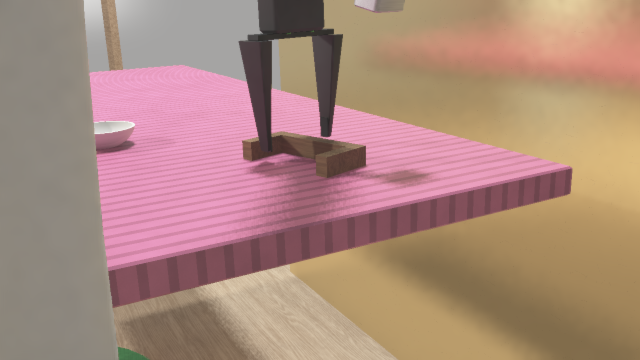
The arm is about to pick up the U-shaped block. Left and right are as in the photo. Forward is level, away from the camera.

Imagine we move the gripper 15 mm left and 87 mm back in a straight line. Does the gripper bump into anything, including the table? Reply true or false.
true
